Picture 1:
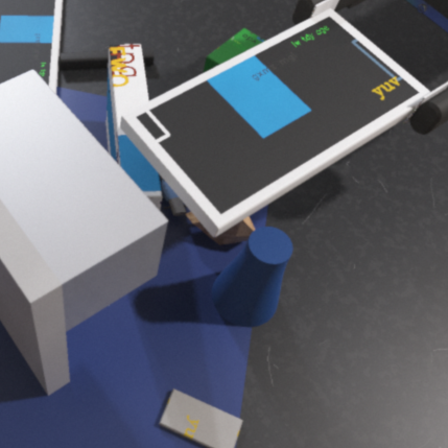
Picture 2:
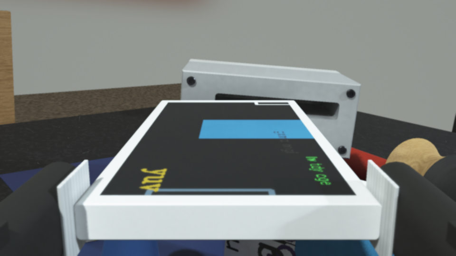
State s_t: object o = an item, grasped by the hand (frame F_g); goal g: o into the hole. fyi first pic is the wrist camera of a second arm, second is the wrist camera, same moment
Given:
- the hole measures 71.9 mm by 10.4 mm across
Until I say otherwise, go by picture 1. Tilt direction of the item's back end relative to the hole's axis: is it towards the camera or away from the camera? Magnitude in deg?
towards, 1°

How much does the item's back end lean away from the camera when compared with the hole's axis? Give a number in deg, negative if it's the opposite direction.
-1

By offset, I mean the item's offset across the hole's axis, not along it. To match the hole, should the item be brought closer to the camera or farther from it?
Farther

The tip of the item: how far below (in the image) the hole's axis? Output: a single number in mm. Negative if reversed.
+23.7

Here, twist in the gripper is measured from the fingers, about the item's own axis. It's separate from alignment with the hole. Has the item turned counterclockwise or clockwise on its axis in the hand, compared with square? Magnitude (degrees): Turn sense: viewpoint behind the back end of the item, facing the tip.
0°

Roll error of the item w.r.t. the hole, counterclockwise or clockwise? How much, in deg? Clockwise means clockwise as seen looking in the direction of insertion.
counterclockwise, 5°

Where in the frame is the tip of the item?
(165, 174)

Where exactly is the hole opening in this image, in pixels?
(89, 155)

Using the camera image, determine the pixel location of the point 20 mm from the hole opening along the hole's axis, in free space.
(125, 137)

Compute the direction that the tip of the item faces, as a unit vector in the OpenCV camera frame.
[-0.83, 0.47, -0.29]

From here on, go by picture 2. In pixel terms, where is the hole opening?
(276, 106)

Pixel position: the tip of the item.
(228, 109)

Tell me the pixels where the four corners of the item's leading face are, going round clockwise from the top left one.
(160, 100), (295, 100), (294, 117), (161, 117)

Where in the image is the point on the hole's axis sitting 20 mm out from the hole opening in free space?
(280, 114)

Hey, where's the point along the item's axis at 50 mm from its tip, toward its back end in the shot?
(228, 132)

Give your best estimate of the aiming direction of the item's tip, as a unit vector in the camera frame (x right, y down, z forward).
[0.00, -0.23, 0.97]

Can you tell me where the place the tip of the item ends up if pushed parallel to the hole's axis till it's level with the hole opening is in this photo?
(227, 101)

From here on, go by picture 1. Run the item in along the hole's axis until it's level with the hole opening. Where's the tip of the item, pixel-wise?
(126, 196)

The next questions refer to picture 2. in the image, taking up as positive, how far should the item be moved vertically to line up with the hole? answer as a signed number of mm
-3.3 mm
